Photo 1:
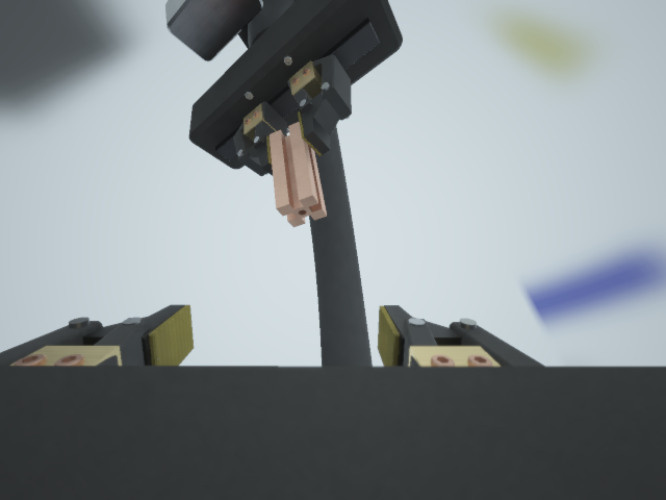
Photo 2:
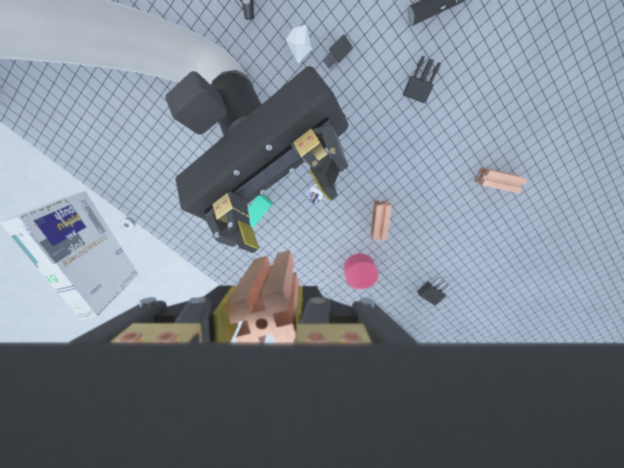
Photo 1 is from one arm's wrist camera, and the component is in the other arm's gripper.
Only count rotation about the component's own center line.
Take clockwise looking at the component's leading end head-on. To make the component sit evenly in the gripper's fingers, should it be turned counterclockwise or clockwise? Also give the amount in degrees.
14.6 deg counterclockwise

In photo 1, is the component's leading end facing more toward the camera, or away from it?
toward

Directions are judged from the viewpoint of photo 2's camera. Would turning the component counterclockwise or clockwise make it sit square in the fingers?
clockwise

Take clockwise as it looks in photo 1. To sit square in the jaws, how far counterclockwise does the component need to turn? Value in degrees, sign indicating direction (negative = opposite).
14.6

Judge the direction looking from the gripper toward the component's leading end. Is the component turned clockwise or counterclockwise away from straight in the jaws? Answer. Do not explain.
counterclockwise
